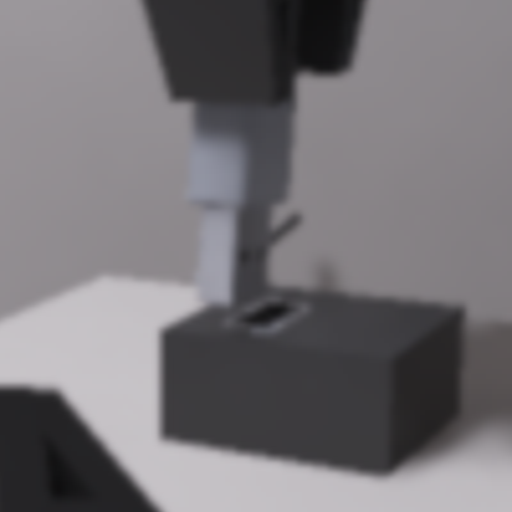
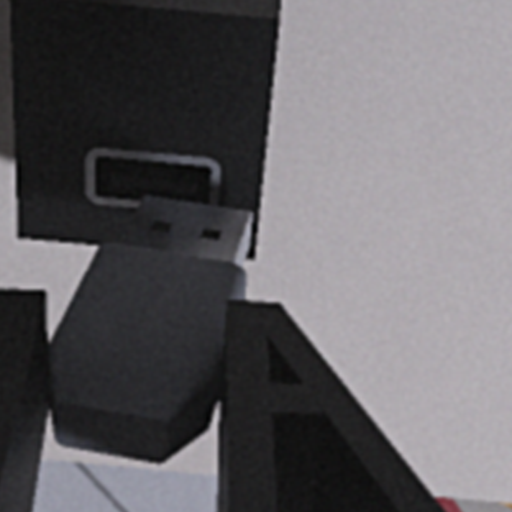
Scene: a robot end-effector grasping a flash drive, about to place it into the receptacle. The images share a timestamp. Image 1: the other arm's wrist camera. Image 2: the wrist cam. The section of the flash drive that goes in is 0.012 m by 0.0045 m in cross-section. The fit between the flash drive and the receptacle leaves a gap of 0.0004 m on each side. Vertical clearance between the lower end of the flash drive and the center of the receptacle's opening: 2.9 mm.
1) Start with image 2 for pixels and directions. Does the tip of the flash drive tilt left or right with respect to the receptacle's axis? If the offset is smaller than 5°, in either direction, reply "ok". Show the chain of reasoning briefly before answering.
Tip at (196, 219)
30 mm back along its center line: (124, 397)
If it were straight, that would be at (170, 402)
The difference has a component of 46.2 px left
At about 11.32 px/mm, that's 46.2 / 11.32 = 4.1 mm
Its tail end leans asin(4.1 / 30) = 8° that way, so its tip points right
Answer: Right
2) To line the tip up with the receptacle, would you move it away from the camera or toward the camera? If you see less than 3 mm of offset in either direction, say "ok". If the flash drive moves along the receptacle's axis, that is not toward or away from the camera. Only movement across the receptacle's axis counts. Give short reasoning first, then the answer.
Image 2: tip at (196, 219), receptacle at (152, 181)
Image 1: tip at (232, 299), receptacle at (268, 315)
Let g be the gap along the axis, d the offset away from image 2's camera, and s the offset to the right in image 2
s ≈ 5.5 mm
In image 2 it looks 3.1 mm out along the axis: 0.52 g + 0.85 d - 0.03 s = 3.1
In image 1 it looks 1.8 mm out along the axis: 0.97 g + 0.12 d - 0.22 s = 1.8
Solving: g = 2.8 mm, d = 2.1 mm
Answer: ok
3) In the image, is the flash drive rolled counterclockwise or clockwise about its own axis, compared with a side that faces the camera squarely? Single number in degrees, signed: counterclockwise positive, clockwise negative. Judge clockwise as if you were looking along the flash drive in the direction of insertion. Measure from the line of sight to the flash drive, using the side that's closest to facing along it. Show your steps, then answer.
Across its tip, its midline runs from (143, 211) to (251, 228)
Square to the camera, that would run from (145, 198) to (248, 240)
So it's rolled about 16° counterclockwise
Answer: +16
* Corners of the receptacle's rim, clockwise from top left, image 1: (227, 324), (268, 301), (307, 306), (267, 329)
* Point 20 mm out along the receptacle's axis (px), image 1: (271, 157)
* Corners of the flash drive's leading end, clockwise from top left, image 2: (143, 193), (252, 210), (249, 245), (142, 228)
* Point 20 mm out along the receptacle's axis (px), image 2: (130, 288)
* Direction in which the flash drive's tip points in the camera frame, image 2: [0.20, -0.56, 0.80]
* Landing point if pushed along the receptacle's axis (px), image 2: (198, 205)
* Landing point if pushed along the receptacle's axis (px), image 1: (232, 322)
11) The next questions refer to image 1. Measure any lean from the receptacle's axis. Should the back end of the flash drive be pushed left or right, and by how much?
Left, 3°
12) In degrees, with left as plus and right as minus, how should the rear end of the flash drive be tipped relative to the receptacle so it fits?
+3°
